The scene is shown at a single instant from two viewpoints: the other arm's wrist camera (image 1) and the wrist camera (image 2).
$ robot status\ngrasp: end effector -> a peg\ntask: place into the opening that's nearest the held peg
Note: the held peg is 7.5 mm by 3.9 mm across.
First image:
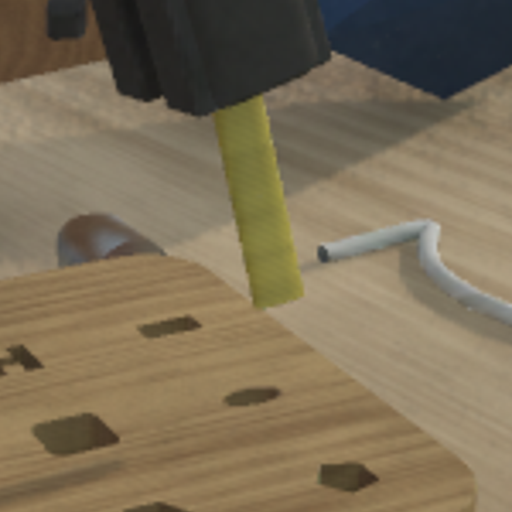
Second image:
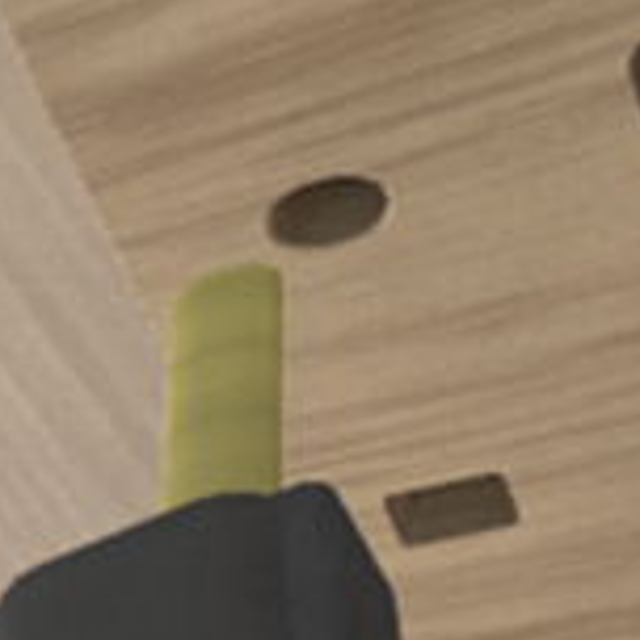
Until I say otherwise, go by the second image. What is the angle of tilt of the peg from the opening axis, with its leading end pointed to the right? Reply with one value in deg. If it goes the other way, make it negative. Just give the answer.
-14

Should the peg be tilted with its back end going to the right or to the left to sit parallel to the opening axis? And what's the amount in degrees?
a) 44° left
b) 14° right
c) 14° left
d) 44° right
c

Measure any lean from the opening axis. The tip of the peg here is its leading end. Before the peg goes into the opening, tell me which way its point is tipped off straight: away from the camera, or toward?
Toward

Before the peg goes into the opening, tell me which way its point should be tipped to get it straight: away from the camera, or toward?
Away

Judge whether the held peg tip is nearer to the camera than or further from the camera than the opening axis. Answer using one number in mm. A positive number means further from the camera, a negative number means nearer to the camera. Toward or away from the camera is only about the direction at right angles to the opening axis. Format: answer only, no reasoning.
-1.0

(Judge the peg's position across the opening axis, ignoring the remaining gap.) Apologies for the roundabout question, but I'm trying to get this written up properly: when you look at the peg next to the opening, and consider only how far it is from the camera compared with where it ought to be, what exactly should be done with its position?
Move it farther from the camera

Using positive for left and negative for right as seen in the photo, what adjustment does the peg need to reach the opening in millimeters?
-4.3 mm

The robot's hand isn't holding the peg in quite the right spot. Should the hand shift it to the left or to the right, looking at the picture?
It should shift it to the right.
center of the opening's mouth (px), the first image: [249, 395]
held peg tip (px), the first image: [279, 302]
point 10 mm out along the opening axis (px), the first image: [249, 330]
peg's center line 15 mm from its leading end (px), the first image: [256, 195]
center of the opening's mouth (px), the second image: [327, 214]
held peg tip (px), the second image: [226, 290]
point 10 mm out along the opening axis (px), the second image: [301, 286]
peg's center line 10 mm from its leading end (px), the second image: [223, 406]
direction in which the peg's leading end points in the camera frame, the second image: [0.07, -0.80, 0.60]
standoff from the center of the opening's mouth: 15.2 mm
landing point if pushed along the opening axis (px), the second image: [273, 180]
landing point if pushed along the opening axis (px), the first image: [279, 402]

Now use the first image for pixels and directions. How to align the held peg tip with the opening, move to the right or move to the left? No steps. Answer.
left

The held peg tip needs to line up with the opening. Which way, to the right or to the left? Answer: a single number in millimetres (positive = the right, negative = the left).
-4.0

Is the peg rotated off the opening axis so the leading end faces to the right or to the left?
right

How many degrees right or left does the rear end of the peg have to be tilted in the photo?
12° right.
